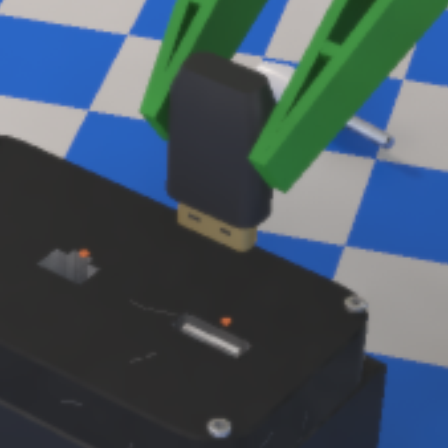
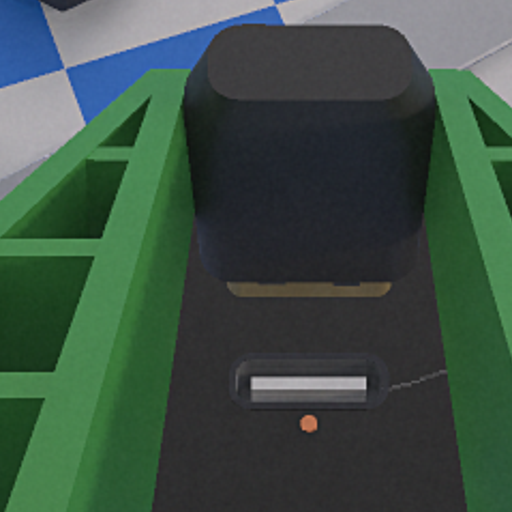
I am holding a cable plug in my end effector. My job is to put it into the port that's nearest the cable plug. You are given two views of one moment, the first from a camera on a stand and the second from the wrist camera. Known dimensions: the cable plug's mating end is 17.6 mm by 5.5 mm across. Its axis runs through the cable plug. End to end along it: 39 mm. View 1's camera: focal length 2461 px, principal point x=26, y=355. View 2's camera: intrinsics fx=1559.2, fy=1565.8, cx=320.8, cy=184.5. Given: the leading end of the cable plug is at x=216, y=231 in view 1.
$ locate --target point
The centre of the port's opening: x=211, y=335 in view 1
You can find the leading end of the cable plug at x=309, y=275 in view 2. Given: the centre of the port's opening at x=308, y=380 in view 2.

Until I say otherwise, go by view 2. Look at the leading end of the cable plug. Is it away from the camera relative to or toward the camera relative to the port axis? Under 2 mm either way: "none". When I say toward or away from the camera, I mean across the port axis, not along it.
none
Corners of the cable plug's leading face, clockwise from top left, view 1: x=174, y=222, x=189, y=209, x=259, y=241, x=244, y=254
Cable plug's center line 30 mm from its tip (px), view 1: x=223, y=110
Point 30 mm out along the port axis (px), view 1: x=217, y=221
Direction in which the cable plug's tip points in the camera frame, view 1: [0.01, 0.77, 0.64]
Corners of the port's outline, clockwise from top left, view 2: x=236, y=359, x=381, y=359, x=382, y=402, x=235, y=402
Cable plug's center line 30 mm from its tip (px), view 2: x=309, y=119
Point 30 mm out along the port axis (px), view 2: x=309, y=263
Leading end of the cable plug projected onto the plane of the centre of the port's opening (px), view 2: x=308, y=380
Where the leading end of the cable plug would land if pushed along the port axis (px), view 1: x=211, y=335
